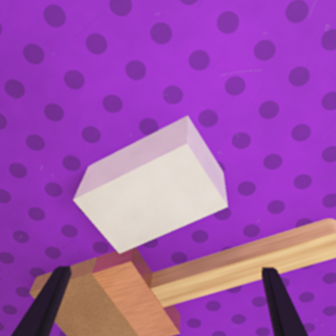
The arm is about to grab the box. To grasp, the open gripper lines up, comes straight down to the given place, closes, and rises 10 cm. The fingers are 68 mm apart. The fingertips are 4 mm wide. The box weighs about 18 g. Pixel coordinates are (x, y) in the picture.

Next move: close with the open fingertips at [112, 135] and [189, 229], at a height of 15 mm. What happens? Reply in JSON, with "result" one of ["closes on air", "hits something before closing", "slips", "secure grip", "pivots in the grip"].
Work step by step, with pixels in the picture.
Way in: clear.
The fingers overlap it by 14 mm from their tips.
Width at the pads: 38 mm
Once gripped, the pads press on it head-on.
Weight: about 18 g
Center of mass: [153, 185], 0 mm horizontally from the middle of where it's gripped
The pads can hold that.
Answer: {"result": "secure grip"}
